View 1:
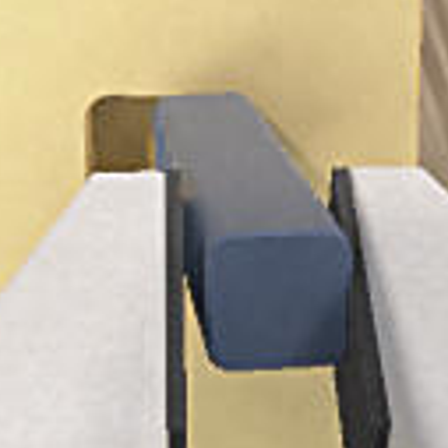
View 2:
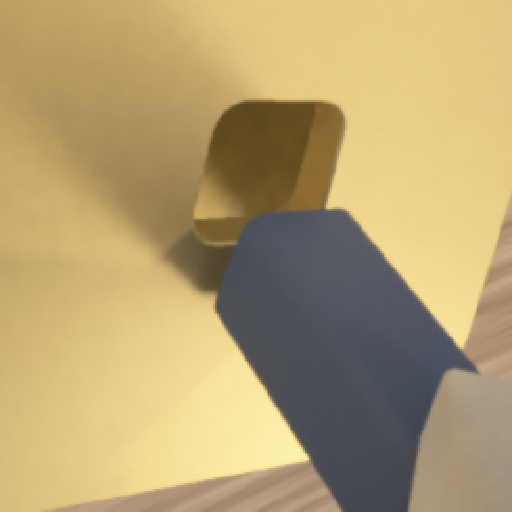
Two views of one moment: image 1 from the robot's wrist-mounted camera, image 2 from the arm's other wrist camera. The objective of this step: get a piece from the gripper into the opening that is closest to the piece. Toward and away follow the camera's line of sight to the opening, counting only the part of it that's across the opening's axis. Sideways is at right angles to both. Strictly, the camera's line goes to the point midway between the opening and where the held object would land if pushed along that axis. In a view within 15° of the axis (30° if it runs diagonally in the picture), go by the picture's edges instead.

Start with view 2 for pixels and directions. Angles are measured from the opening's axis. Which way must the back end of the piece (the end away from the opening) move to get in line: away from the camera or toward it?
Toward it
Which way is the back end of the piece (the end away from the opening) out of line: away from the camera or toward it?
Away from the camera
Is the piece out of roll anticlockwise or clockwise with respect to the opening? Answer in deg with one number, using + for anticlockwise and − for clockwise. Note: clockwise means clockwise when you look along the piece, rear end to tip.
1
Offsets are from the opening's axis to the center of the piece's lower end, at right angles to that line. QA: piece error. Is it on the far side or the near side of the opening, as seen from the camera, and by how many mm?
Far side, 6 mm
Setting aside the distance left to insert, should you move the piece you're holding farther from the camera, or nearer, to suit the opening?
Nearer
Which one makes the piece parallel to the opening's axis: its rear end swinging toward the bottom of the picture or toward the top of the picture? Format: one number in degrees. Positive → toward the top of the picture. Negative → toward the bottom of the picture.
8
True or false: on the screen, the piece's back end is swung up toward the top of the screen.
False
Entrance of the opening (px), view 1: [141, 151]
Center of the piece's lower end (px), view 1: [203, 141]
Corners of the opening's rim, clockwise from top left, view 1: [85, 96], [196, 97], [197, 205], [87, 203]
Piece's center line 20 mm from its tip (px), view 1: [228, 193]
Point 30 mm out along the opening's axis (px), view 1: [107, 238]
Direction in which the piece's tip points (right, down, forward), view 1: [-0.08, -0.17, 0.98]
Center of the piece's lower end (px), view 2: [281, 260]
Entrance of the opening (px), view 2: [271, 173]
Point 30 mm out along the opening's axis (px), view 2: [484, 355]
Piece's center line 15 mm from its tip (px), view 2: [366, 377]
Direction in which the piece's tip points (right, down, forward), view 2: [-0.50, -0.52, 0.69]
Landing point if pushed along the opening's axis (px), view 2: [270, 249]
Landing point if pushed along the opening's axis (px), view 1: [205, 136]
